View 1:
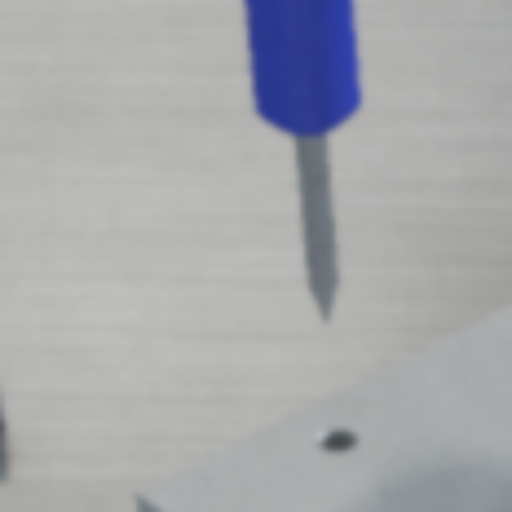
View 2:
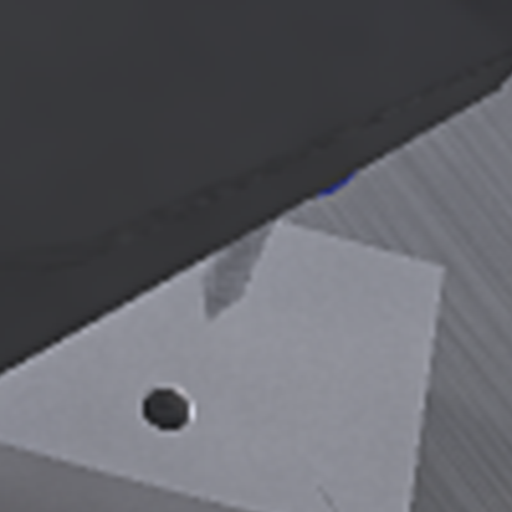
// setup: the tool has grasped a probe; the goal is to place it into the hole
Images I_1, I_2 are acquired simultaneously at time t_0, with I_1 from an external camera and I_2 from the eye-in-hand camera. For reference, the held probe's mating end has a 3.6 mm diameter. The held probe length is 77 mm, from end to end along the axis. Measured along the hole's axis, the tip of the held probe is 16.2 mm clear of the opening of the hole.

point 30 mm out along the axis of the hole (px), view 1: (319, 212)
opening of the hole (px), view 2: (167, 408)
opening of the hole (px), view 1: (337, 440)
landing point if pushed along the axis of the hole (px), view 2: (173, 405)

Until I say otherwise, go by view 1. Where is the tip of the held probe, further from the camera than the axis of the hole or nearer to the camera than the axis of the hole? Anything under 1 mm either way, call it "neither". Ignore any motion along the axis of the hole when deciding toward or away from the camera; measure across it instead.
neither
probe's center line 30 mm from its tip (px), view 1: (306, 84)
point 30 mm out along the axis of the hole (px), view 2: (239, 232)
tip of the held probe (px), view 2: (209, 317)
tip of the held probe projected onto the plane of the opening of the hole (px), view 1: (336, 443)
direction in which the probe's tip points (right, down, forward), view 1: [0.01, 0.79, 0.62]
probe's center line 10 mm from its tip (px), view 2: (235, 255)
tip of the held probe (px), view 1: (327, 322)

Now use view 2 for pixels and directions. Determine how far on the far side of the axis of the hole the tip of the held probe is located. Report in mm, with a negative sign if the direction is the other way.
0.5

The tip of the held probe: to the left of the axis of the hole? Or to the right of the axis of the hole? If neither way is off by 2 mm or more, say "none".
none
